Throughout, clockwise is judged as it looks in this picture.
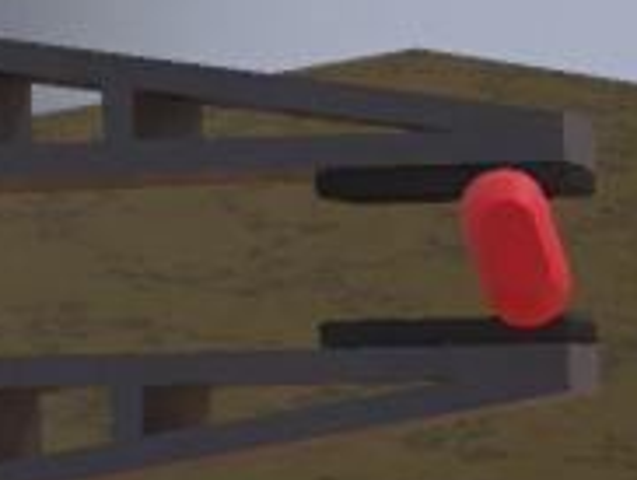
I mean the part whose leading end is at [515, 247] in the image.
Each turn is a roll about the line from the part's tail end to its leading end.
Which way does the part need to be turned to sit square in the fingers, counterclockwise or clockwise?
clockwise
